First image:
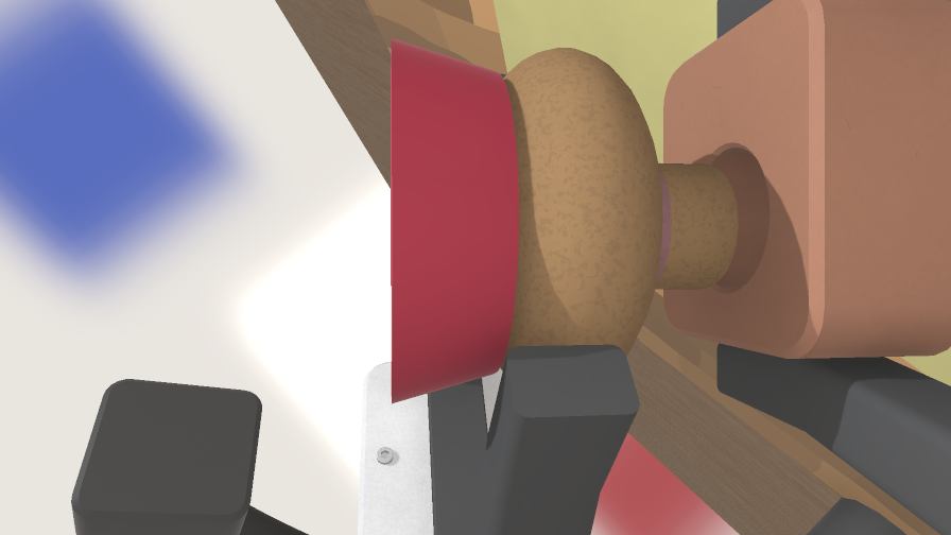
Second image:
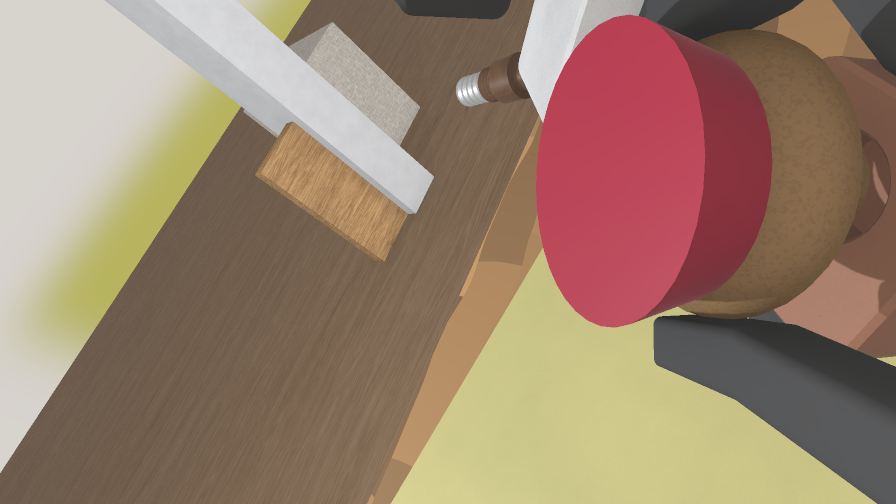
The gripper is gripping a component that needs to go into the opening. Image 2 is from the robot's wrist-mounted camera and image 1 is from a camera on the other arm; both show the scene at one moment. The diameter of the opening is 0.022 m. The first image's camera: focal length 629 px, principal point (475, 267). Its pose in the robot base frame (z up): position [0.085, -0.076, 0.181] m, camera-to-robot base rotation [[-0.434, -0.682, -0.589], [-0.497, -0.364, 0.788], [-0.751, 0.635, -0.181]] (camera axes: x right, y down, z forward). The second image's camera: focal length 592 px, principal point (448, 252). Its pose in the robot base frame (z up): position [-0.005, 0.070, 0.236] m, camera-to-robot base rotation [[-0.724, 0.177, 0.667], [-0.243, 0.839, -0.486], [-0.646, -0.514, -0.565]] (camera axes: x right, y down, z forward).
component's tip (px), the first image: (705, 227)
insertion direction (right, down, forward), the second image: [0.96, -0.02, 0.28]
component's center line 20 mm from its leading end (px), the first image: (581, 226)
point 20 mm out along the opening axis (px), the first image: (601, 217)
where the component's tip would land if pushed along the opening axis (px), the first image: (724, 227)
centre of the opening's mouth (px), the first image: (725, 218)
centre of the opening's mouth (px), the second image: (831, 186)
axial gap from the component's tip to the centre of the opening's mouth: 0.0031 m
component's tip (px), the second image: (824, 181)
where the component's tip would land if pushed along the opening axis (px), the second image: (836, 181)
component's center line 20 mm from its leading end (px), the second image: (738, 179)

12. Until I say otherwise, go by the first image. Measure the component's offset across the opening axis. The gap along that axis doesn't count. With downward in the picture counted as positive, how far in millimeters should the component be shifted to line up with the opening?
-1.3 mm

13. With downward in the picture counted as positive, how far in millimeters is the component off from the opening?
+1.3 mm

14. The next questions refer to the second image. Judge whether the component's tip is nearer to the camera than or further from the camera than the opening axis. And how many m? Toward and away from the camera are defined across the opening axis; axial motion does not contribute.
0.0009 m nearer
